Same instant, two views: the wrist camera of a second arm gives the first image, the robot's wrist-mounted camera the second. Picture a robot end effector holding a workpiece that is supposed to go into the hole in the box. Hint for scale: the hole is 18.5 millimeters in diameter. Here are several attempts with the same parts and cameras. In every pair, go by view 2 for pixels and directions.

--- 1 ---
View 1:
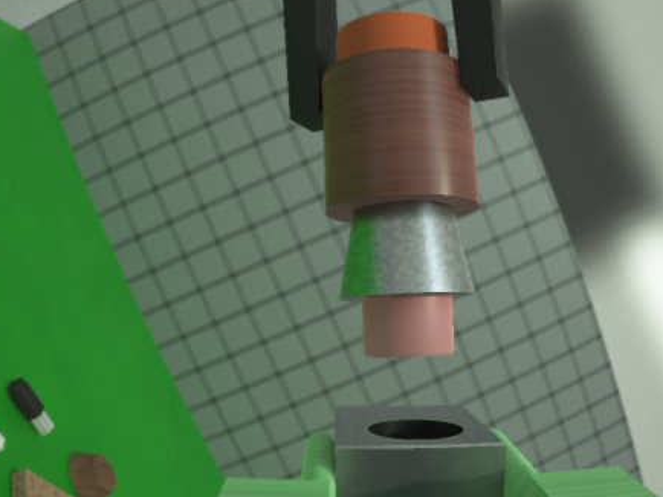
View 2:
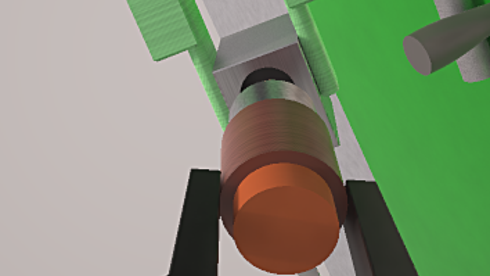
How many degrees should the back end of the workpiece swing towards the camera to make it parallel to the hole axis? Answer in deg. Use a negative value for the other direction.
3
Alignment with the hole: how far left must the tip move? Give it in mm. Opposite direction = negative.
0.9
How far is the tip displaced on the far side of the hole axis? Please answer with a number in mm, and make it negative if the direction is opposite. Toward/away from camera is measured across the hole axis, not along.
-2.5
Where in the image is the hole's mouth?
[268, 93]

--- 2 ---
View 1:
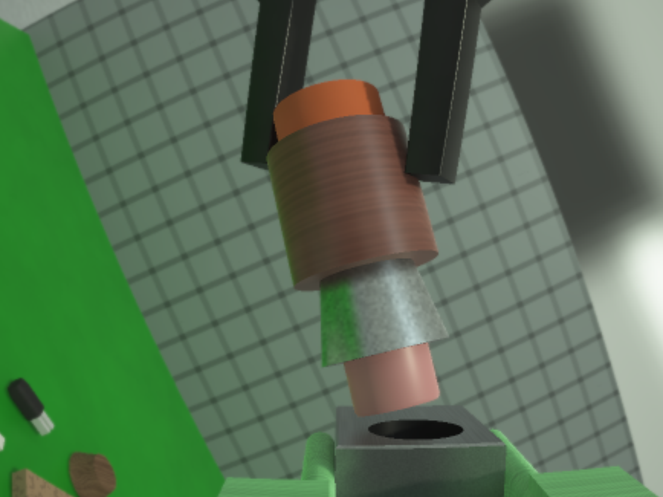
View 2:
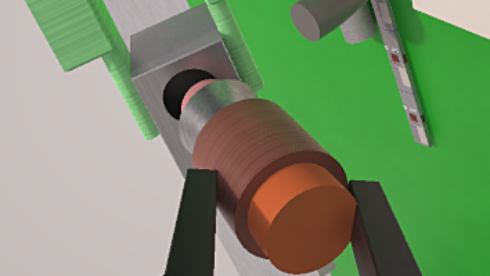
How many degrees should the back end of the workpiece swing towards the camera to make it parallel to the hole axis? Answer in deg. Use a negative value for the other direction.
4
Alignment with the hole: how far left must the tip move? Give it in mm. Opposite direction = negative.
3.7
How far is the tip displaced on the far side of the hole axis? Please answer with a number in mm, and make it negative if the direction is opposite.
1.4
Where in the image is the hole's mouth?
[192, 96]

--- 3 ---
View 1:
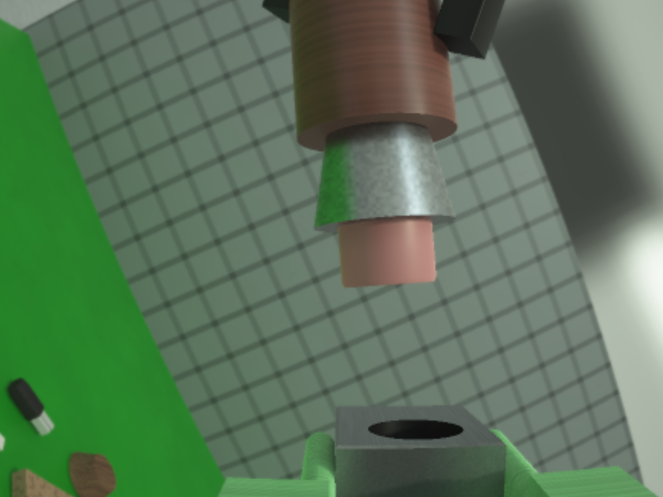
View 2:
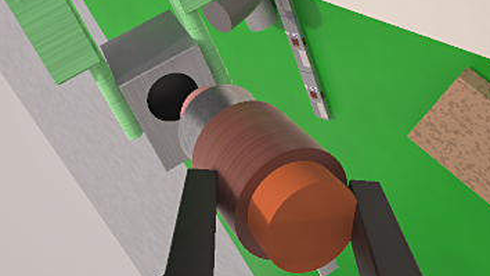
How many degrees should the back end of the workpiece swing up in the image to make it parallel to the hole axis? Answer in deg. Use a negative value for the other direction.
-2
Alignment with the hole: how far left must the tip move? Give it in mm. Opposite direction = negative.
2.9
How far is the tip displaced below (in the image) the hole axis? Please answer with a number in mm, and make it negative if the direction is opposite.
-8.6
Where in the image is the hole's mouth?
[173, 97]

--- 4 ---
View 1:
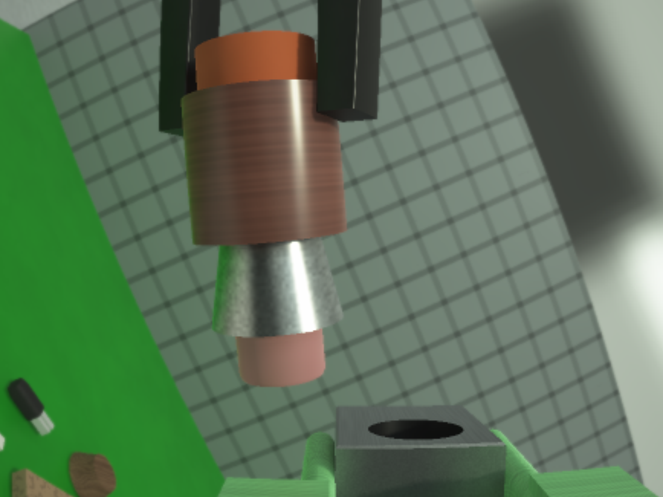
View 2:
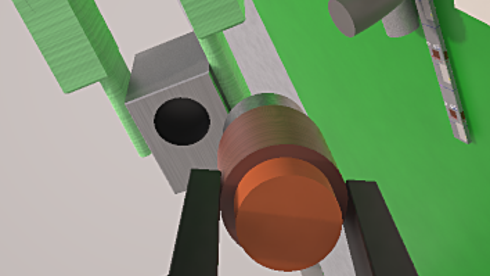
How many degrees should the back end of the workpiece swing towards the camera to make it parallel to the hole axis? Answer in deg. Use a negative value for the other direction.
-11
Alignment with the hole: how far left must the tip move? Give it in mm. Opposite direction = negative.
25.8
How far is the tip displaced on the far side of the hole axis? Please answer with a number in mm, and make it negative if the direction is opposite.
-5.5
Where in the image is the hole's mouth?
[182, 122]

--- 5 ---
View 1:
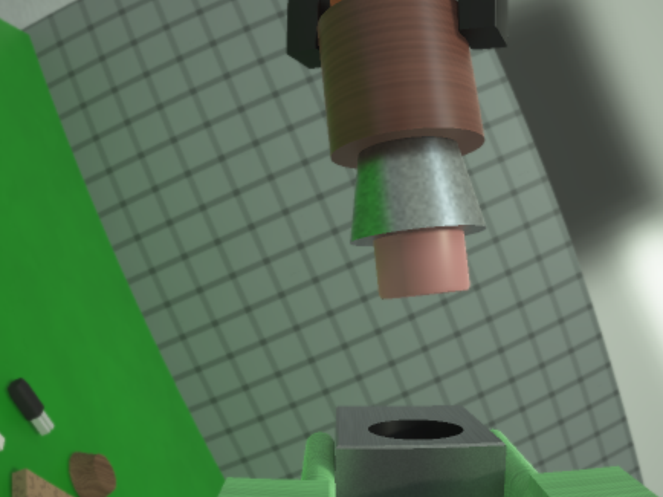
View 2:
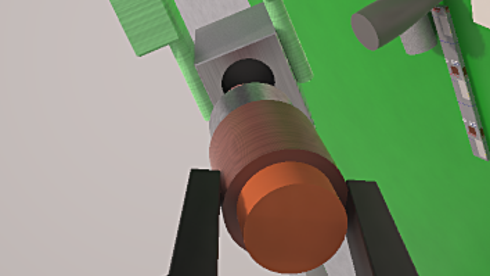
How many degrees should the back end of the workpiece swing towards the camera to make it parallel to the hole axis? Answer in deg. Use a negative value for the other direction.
0
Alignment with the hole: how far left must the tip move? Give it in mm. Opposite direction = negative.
-1.7
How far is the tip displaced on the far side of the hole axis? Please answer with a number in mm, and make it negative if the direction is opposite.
-3.4
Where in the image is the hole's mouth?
[248, 83]
